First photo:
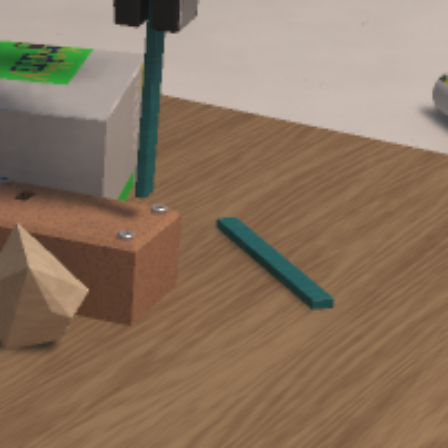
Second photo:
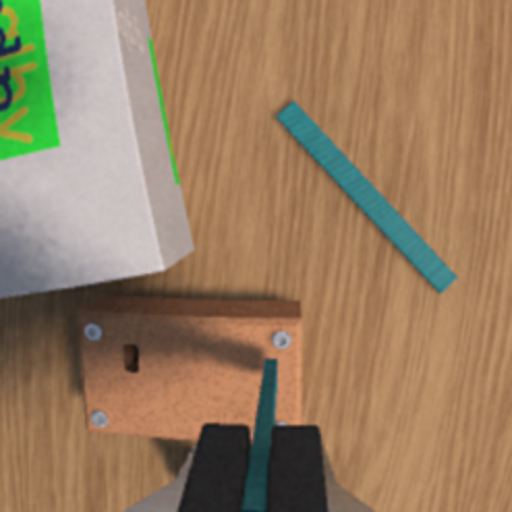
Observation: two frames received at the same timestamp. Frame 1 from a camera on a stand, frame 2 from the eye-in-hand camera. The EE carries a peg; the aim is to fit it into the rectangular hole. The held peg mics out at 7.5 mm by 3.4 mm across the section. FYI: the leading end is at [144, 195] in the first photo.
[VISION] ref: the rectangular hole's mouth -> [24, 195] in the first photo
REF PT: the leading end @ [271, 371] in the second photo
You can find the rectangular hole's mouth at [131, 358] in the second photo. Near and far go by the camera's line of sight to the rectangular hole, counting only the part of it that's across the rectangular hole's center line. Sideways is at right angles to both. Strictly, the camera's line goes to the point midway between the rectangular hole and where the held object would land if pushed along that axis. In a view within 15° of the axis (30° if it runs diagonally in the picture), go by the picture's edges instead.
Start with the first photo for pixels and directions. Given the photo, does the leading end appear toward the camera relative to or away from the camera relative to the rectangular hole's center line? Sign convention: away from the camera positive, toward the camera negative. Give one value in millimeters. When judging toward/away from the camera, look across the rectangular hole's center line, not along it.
-14.6
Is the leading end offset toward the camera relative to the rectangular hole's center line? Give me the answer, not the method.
yes
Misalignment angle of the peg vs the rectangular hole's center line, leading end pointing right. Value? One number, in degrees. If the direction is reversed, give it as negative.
-0.5
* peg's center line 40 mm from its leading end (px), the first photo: [153, 63]
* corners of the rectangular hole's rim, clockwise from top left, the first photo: [12, 198], [24, 190], [37, 193], [25, 200]
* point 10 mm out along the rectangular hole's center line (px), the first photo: [25, 164]
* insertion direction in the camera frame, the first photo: [-0.04, 0.89, 0.45]
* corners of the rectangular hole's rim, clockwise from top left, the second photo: [122, 343], [138, 344], [139, 373], [124, 372]
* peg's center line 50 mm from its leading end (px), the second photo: [262, 453]
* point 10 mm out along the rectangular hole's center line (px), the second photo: [121, 369]
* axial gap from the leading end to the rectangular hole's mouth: 7.0 mm
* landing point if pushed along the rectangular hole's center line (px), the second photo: [272, 363]
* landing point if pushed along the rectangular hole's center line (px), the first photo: [142, 217]
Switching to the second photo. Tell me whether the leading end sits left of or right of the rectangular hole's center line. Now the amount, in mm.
right, 35.0 mm
